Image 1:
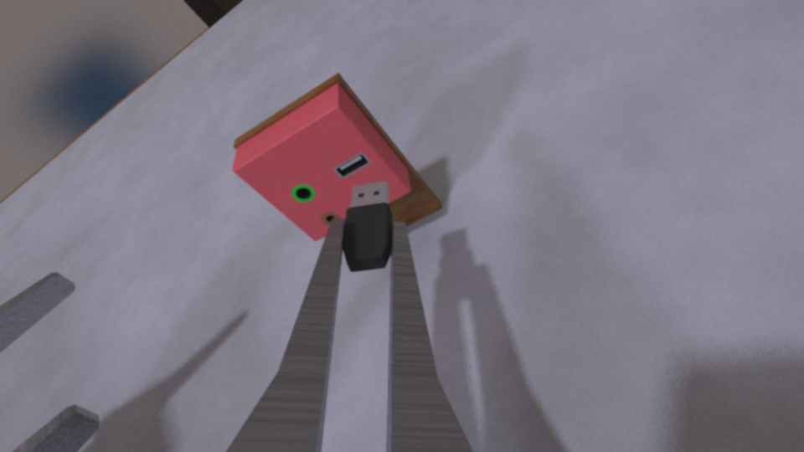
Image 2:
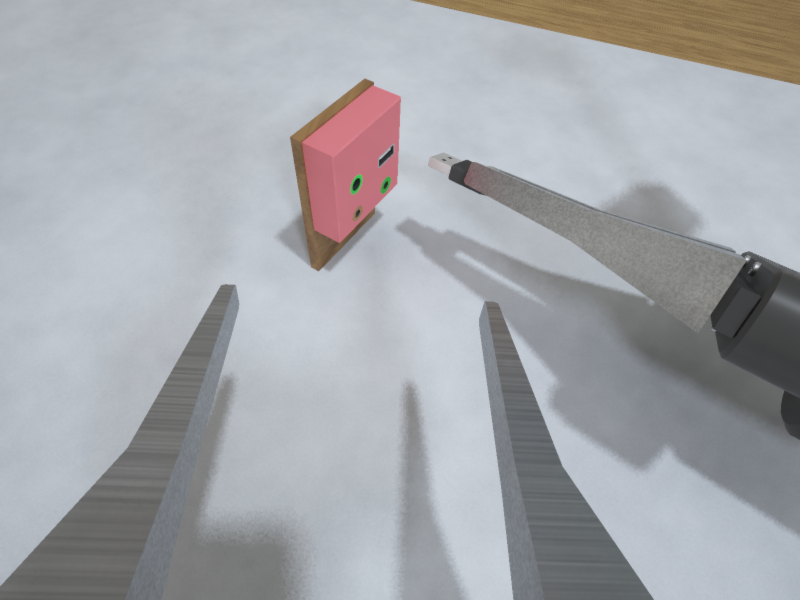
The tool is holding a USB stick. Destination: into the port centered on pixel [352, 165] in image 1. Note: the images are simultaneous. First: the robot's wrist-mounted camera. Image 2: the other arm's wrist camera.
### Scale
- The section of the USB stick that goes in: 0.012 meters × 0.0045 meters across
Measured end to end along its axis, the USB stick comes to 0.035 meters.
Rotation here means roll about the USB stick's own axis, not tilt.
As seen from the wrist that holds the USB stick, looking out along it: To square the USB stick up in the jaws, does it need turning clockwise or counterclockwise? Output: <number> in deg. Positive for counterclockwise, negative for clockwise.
-17
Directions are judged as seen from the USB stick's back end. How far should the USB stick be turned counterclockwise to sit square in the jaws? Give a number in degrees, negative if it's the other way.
-17
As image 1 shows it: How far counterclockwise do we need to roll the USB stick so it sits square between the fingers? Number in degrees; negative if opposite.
-17
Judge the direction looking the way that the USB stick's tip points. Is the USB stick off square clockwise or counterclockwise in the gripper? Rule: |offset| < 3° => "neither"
Counterclockwise
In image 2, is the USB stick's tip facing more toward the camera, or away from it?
Away
